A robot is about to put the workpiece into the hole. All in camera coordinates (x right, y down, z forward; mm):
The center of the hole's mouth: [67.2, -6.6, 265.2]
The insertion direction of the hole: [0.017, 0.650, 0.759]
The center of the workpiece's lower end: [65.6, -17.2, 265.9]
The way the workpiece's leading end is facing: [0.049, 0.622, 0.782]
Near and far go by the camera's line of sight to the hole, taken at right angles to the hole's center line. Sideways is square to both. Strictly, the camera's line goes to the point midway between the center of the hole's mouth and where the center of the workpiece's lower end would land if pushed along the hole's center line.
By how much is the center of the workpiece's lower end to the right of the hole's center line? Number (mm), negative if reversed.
-4.2
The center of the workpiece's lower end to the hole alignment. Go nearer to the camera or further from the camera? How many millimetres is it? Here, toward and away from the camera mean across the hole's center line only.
nearer, 7.6 mm
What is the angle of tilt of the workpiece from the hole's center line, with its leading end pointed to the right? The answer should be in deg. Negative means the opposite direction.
1
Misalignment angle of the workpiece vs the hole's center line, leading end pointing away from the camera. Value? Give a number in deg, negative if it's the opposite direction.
3
